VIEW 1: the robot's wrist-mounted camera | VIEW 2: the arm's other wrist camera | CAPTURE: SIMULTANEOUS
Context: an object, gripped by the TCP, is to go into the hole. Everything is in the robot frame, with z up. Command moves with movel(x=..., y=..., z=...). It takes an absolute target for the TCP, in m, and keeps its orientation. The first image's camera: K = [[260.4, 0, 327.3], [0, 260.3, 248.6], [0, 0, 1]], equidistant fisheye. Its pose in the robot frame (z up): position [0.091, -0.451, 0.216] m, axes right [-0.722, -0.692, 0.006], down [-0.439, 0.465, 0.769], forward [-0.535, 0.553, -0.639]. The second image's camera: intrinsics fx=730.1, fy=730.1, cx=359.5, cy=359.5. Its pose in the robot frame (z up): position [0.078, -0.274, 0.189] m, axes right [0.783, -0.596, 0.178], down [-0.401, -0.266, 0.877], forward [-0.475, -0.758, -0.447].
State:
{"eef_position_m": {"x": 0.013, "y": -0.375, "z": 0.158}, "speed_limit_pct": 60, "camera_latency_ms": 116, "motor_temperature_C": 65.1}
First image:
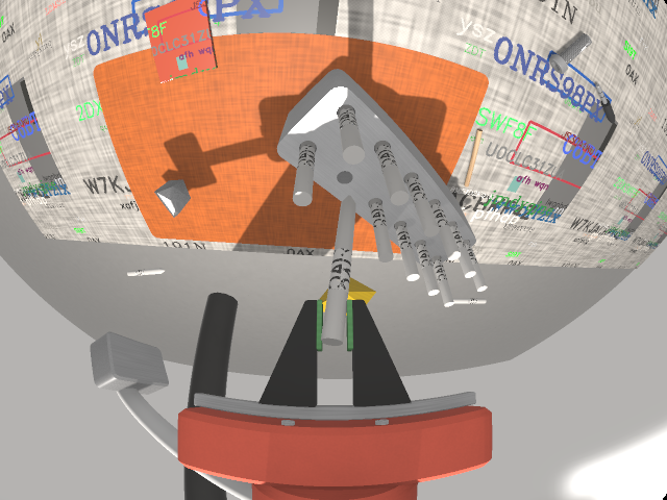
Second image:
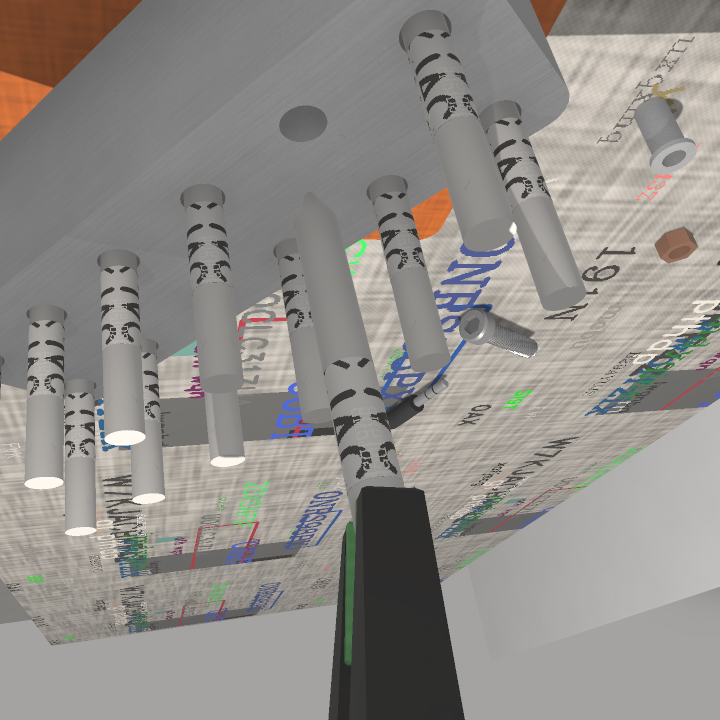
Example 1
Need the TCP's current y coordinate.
-0.375
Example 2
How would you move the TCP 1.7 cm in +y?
movel(x=0.013, y=-0.358, z=0.158)
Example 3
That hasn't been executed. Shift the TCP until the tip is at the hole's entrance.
movel(x=0.015, y=-0.375, z=0.138)
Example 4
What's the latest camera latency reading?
116 ms
